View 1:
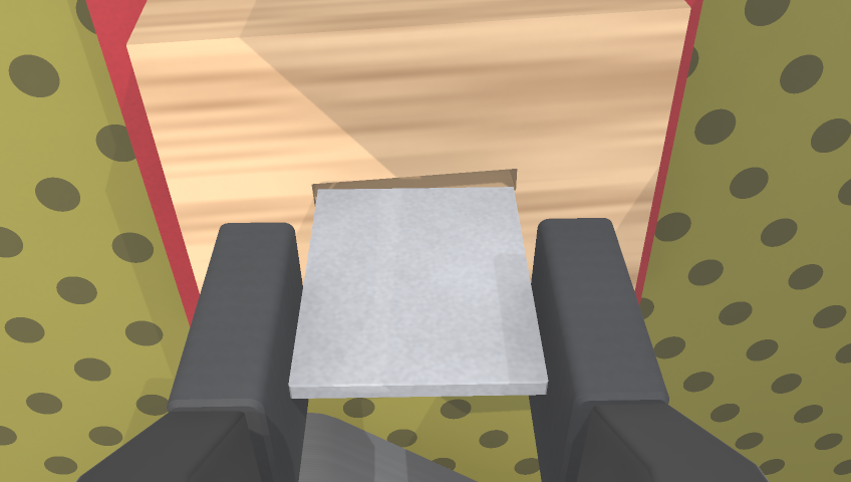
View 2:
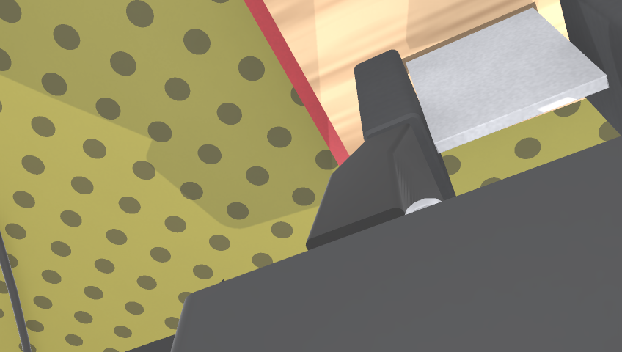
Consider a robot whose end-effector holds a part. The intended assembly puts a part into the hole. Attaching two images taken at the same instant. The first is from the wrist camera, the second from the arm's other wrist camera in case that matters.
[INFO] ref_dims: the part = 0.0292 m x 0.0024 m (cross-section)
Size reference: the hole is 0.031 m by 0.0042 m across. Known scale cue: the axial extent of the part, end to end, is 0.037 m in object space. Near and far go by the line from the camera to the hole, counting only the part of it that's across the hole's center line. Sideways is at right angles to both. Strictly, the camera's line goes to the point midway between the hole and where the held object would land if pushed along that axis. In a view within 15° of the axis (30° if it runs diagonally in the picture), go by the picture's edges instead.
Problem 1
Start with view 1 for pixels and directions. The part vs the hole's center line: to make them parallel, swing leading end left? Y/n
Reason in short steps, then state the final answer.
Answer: Leading end at (415, 193)
30 mm back along its center line: (418, 341)
If it were straight, that would be at (436, 340)
The difference has a component of 18.1 px left
At about 8.28 px/mm, that's 18.1 / 8.28 = 2.2 mm
Its back end leans asin(2.2 / 30) = 4° that way, so its leading end points right
Answer: Yes

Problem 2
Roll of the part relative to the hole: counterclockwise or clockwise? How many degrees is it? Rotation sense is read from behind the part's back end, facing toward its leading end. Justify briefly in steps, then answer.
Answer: Across its leading end, its midline runs from (318, 195) to (512, 192)
Matched to the hole, that would run from (319, 197) to (512, 190)
So it's rolled about 1° clockwise
Answer: Clockwise, 1°
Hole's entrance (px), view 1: (415, 187)
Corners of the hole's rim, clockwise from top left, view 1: (311, 184), (517, 168), (515, 190), (314, 206)
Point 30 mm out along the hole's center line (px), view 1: (435, 331)
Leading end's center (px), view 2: (468, 40)
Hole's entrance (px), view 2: (468, 39)
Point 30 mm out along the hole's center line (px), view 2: (493, 101)
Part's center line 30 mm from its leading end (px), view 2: (506, 97)
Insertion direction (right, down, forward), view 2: [0.07, -0.57, 0.82]
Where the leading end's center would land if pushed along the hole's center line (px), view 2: (468, 38)
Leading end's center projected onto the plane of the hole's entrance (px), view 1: (415, 189)
